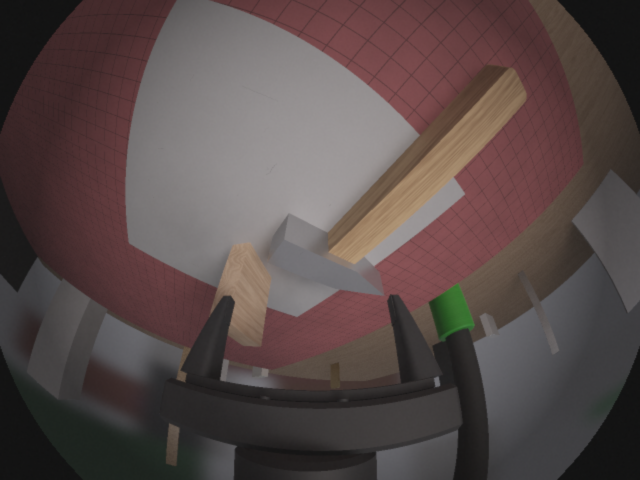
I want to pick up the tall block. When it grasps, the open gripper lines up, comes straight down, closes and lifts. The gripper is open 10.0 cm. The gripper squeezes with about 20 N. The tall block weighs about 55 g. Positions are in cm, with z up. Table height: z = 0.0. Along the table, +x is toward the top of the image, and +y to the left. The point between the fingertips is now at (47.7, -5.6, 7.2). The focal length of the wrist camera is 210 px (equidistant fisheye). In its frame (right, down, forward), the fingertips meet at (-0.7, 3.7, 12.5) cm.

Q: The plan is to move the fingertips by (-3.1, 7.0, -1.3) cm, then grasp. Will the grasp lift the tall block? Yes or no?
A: Yes

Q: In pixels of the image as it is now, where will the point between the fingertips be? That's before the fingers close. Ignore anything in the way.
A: (226, 301)
